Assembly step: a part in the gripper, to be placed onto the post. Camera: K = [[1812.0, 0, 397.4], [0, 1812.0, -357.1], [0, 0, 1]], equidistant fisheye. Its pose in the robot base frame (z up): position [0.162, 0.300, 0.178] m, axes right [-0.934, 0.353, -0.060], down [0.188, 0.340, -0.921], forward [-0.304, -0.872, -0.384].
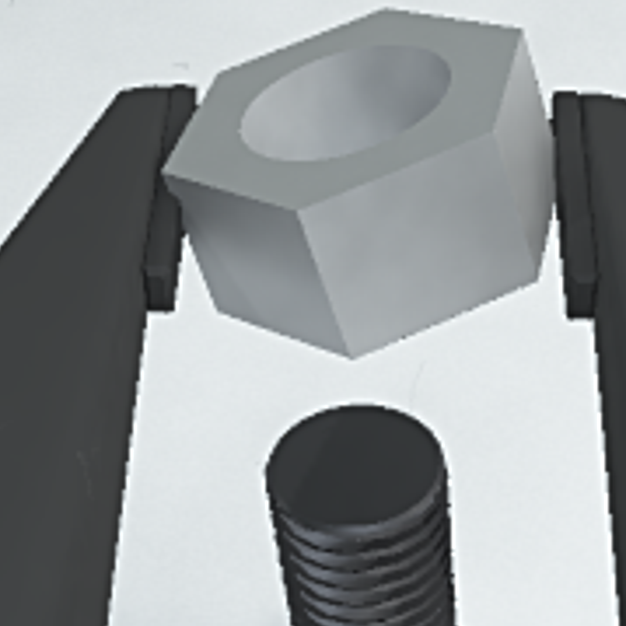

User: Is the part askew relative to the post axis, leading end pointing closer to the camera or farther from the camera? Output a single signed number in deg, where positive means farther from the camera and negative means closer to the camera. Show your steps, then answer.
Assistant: If it were straight, the part would be seen about 48° from end-on
It's seen about 58° from end-on
Its back end leans 58 - 48 = 10° farther from the camera, so its leading end points closer to the camera
So: -10
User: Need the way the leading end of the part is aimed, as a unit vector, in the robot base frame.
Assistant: [-0.15, 0.20, -0.97]
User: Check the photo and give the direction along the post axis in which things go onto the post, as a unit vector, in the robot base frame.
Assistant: [0.00, 0.00, -1.00]
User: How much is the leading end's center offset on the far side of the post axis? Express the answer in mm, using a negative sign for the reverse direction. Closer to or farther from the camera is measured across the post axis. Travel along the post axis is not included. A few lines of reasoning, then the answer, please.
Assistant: Leading end at [393, 244], post at [355, 463]
Gap along the axis ≈ 24.1 mm
Pushed straight on, it lands at [410, 447]
Its miss has a component of 11.4 px farther from the camera
Scale that way ≈ 8.4 px/mm
Offset = 11.4 / 8.4 = 1.4 mm
So: 1.4
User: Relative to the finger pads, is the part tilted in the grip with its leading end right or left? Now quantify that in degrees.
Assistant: 17 degrees right
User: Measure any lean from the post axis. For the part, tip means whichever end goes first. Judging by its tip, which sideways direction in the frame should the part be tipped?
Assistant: Left
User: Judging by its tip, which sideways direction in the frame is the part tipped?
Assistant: Right
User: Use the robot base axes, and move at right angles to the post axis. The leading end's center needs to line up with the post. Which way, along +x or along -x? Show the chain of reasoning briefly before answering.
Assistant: Move right ≈ -4.9 mm, along [-0.96, 0.28, 0.00]
Move farther from the camera ≈ -1.4 mm, along [-0.28, -0.96, 0.00]
x: -4.9 × -0.96 + -1.4 × -0.28 = 5.1 mm
So: +x
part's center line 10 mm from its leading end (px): [358, 140]
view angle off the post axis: 42 degrees
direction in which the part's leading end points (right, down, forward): [0.27, 0.93, 0.24]
